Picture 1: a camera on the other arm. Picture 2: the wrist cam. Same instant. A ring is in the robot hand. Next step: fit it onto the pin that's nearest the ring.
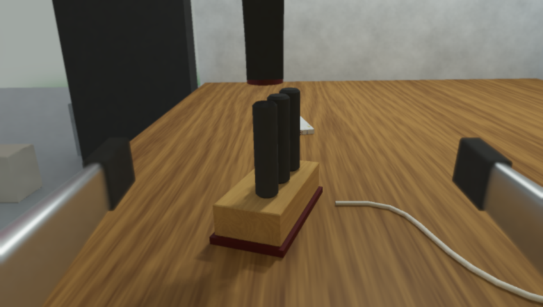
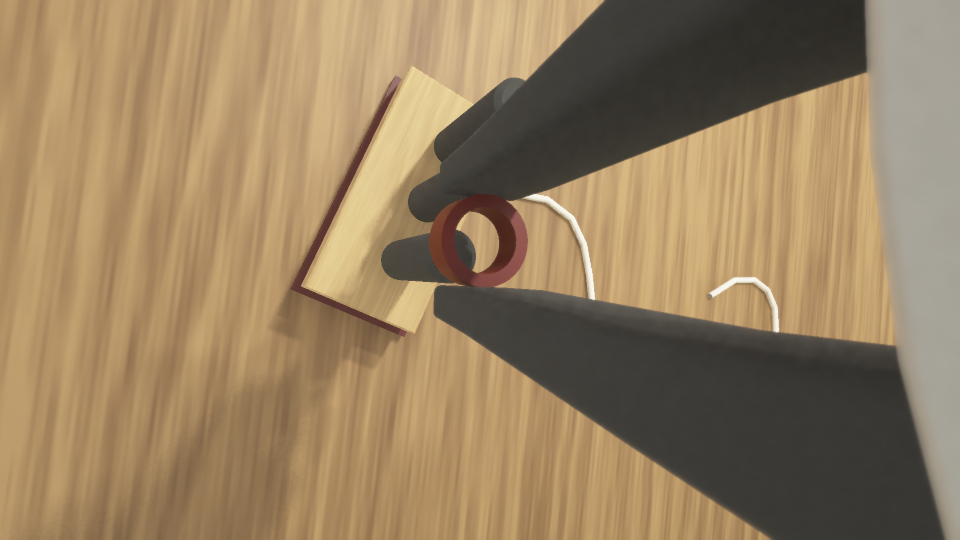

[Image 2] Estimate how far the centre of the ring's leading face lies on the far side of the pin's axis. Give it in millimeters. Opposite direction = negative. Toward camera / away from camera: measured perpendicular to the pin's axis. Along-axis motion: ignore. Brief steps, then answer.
Image 2: leading end at (470, 242), pin at (452, 255)
Image 1: leading end at (265, 82), pin at (264, 102)
Let g be the gap along the axis, d the offset away from image 2's camera, and s the offset downward in image 2
s ≈ -3.0 mm
In image 2 it looks 5.1 mm out along the axis: 0.33 g + 0.94 d + 0.03 s = 5.1
In image 1 it looks 12.3 mm out along the axis: 0.98 g + 0.03 d - 0.2 s = 12.3
Solving: g = 11.9 mm, d = 1.3 mm
Answer: 1.3

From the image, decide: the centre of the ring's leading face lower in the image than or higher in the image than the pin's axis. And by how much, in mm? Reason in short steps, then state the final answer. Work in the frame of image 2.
Leading end at (470, 242), pin at (452, 255)
Gap along the axis ≈ 11.9 mm
Pushed straight on, it lands at (455, 244)
Its miss has a component of 10.6 px toward the top of the picture
Scale that way ≈ 3.48 px/mm
Offset = 10.6 / 3.48 = 3.0 mm
Answer: 3.0 mm higher

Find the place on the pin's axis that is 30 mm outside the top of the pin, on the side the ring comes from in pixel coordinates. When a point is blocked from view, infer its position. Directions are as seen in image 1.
(263, 53)

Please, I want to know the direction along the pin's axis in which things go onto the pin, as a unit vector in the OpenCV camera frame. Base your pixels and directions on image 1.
[0.02, 0.94, 0.33]

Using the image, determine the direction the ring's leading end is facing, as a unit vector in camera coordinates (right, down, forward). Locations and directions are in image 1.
[0.02, 0.94, 0.33]

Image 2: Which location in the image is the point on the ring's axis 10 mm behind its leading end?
(485, 240)

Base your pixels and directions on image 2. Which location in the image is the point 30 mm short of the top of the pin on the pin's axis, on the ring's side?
(494, 252)

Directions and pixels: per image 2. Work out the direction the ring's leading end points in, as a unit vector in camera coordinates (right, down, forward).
[-0.38, 0.00, 0.93]

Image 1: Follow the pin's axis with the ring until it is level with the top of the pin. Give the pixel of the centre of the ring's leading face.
(265, 101)
